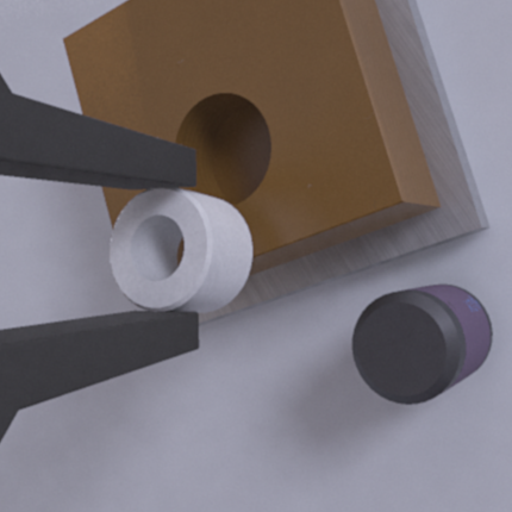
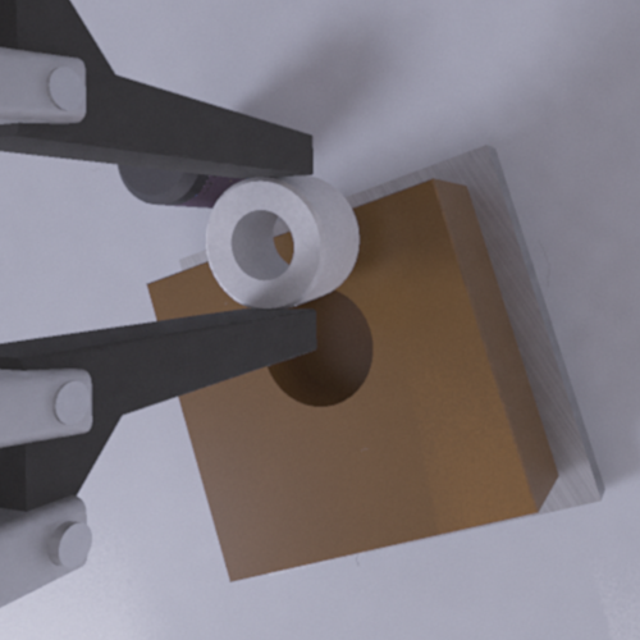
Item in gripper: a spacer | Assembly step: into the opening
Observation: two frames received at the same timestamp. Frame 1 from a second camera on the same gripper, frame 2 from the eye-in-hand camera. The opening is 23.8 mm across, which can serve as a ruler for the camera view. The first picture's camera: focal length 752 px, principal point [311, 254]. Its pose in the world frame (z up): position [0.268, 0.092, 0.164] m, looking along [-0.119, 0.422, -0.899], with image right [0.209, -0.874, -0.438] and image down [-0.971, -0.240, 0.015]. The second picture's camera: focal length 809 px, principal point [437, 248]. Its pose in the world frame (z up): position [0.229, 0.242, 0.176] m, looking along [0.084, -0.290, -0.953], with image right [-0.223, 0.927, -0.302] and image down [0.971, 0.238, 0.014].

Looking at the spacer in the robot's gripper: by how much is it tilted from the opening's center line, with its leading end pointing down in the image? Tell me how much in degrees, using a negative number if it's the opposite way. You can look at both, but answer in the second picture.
-6

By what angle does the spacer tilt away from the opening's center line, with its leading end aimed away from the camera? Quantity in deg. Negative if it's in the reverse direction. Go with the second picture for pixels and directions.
-1

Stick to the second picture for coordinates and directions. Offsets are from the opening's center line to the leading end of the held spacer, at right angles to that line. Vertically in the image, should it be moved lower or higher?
Lower

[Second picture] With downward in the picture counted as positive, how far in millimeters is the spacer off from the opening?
-21.3 mm

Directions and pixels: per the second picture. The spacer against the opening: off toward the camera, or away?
toward the camera

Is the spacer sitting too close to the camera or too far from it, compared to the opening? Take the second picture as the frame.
Too close

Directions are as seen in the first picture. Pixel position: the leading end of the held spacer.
[202, 254]

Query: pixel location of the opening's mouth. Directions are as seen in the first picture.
[221, 150]

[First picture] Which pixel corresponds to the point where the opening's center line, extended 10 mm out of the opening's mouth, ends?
[193, 144]

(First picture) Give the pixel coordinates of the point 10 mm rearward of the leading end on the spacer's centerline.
[172, 250]

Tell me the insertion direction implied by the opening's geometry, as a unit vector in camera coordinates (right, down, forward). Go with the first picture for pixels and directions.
[0.44, -0.02, 0.90]

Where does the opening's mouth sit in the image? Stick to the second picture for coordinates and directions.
[317, 346]

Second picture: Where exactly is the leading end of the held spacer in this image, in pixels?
[301, 236]

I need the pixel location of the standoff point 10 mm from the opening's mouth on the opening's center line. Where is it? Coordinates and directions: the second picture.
[292, 353]

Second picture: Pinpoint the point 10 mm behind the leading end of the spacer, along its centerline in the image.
[275, 242]

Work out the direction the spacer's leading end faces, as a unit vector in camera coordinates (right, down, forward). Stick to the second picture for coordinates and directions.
[0.30, -0.11, 0.95]

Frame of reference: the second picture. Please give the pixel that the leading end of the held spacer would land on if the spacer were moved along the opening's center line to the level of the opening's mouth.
[317, 236]

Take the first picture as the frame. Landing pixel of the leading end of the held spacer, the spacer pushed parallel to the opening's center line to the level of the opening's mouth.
[220, 254]
